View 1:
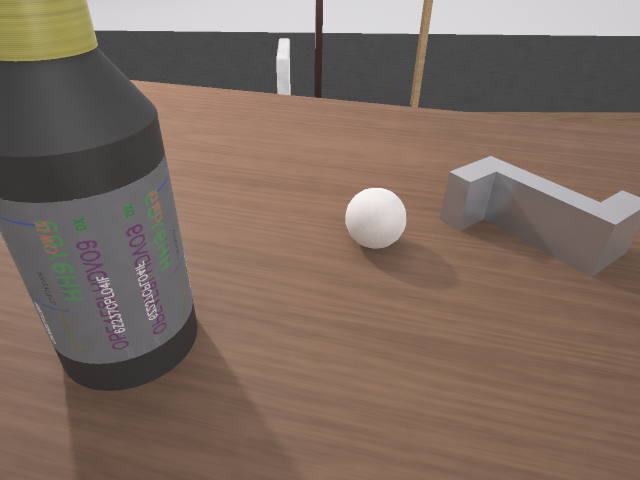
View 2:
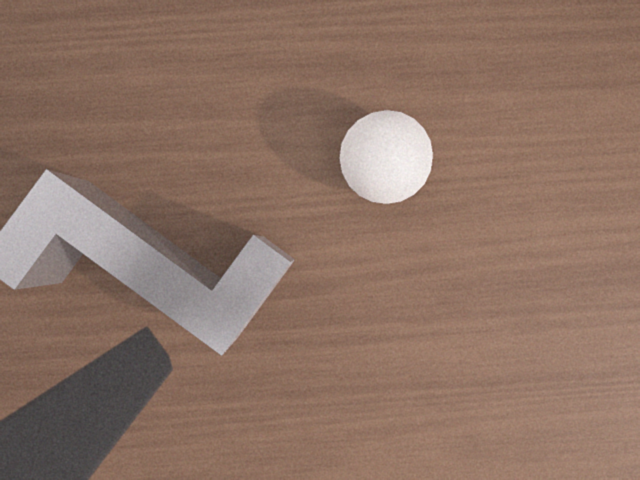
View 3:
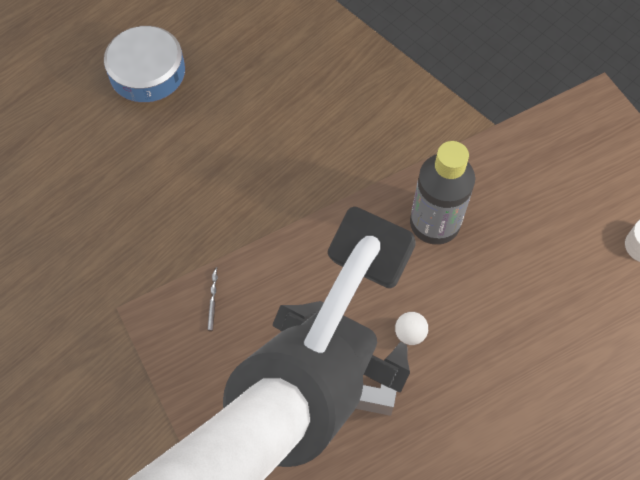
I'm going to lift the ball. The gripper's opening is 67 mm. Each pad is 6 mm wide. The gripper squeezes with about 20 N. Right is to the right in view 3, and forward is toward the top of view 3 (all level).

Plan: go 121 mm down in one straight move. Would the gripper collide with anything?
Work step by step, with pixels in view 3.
Path of the gripper's tip: (362, 325) to (356, 370)
Height above the table: 131 mm to 10 mm
After 99 mm, a finger hits the Z-shaped steel piece at (393, 385).
Answer: Yes.
